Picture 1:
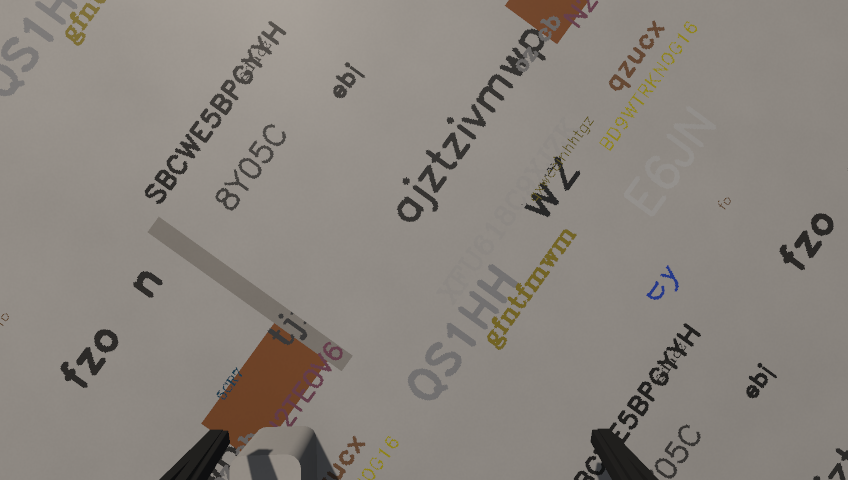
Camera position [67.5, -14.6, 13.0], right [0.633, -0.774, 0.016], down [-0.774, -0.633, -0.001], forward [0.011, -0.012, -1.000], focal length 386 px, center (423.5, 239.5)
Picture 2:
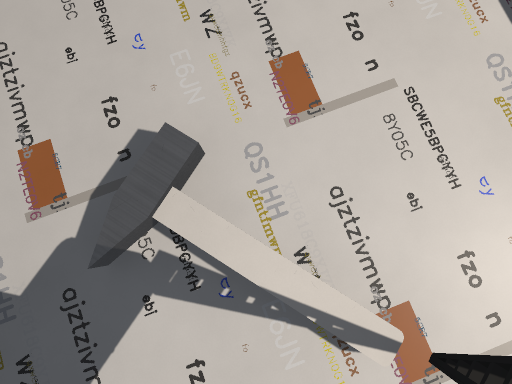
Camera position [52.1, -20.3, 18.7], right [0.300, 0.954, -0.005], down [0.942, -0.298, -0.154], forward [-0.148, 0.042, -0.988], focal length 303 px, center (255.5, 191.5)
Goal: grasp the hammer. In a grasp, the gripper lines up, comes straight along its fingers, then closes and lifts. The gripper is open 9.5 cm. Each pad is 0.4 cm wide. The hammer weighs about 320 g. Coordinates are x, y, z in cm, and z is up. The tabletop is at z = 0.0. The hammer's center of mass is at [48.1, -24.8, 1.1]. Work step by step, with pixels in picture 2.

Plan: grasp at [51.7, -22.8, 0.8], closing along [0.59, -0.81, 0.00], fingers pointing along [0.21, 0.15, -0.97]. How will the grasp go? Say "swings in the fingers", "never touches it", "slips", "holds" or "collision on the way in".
Open fingertips: [164, 314] and [263, 180]
Their height above the table: 0.8 cm
Way in: clear.
The fingers overlap it by 1.0 cm from their tips.
Width at the pads: 1.9 cm
Once gripped, the pads press on it head-on.
Weight: about 320 g
Center of mass: [164, 196]
The pads can hold that.
Answer: holds
